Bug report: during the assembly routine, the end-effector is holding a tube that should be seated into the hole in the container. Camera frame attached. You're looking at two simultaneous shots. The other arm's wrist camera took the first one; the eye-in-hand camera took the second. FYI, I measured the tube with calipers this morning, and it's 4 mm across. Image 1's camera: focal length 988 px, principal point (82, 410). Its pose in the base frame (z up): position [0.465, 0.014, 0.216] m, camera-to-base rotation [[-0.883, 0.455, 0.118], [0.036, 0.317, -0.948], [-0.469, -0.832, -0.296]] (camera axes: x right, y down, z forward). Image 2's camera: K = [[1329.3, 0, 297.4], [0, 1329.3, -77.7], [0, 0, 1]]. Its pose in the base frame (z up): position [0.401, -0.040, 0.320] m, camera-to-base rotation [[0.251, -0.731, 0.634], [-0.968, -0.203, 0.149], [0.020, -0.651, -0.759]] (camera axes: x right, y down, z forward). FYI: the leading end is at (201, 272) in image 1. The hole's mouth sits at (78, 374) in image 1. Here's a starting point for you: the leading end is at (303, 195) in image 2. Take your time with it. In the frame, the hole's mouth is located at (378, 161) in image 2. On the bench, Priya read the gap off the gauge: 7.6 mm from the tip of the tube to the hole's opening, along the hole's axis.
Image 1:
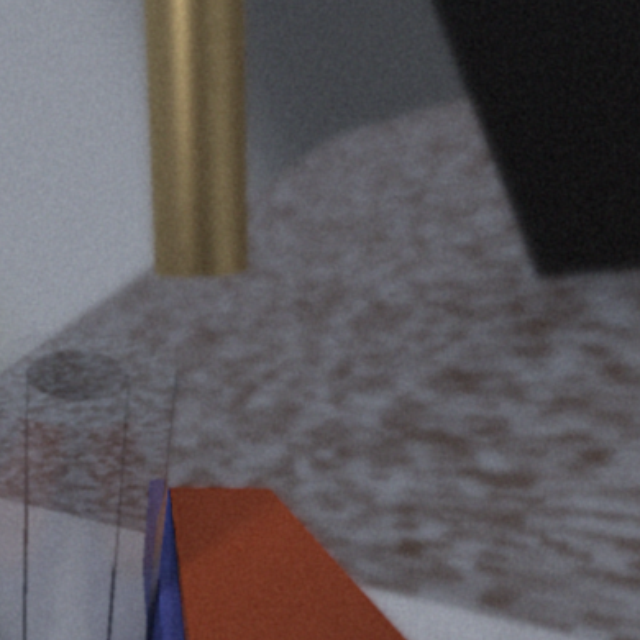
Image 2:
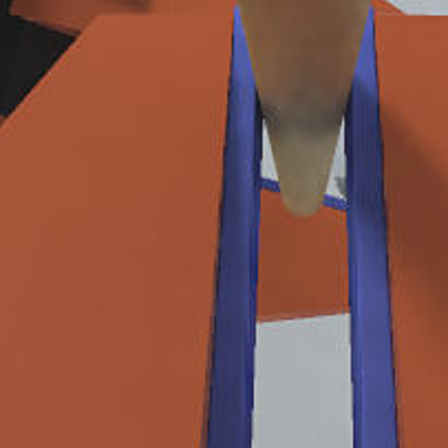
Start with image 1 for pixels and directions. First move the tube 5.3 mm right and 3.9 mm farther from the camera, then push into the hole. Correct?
Not yet. That move goes the wrong way. Tilt the tube's back end 6.8 degrees right and 16.8 degrees closer to the camera, pivoting on its leading end. Shift the tube 5.3 mm left and 3.9 mm farther from the camera. Then guide it straight in.
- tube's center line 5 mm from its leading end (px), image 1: (197, 150)
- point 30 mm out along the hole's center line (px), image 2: (281, 134)
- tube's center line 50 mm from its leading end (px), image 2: (303, 139)
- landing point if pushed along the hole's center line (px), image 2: (326, 199)
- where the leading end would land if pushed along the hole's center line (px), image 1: (184, 423)
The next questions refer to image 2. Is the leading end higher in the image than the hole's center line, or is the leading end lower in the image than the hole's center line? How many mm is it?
lower, 4.7 mm
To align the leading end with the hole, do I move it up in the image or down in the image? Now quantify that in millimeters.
up, 4.7 mm
